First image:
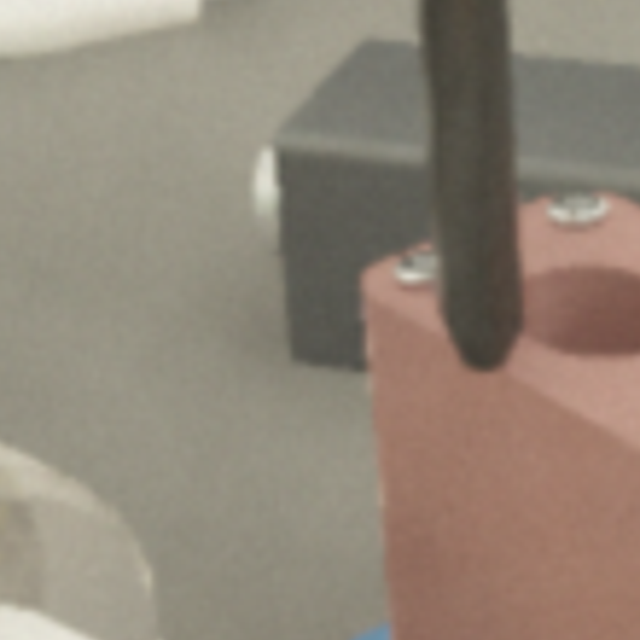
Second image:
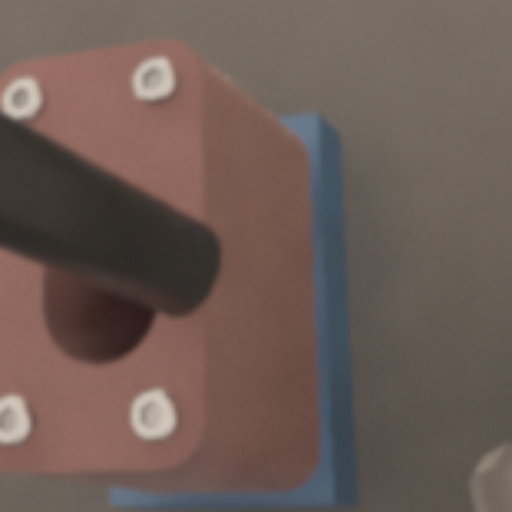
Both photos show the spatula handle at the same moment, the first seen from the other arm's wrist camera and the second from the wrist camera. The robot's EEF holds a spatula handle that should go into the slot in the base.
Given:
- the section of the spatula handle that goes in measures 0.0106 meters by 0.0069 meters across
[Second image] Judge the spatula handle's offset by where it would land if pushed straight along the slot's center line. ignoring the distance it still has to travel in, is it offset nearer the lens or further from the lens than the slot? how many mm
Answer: nearer the lens, 11.2 mm
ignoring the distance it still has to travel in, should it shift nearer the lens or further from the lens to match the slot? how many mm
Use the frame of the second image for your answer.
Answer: further from the lens, 11.2 mm
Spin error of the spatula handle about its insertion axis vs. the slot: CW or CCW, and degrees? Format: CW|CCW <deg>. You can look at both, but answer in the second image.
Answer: CW 25.8
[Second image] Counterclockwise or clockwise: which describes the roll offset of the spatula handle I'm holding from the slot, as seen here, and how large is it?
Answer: Clockwise, 25.8°.
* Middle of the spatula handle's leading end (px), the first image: [482, 354]
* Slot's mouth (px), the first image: [595, 310]
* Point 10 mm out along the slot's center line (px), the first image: [591, 207]
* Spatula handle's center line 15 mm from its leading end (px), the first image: [473, 195]
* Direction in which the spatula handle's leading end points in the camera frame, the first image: [0.04, 0.85, 0.52]
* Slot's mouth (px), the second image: [100, 282]
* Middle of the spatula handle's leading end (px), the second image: [199, 276]
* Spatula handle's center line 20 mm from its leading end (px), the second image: [121, 238]
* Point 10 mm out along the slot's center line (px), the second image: [59, 265]
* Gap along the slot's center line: 0.1 mm
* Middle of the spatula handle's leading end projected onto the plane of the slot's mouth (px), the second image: [200, 276]
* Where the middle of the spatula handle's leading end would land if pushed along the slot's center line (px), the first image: [482, 355]
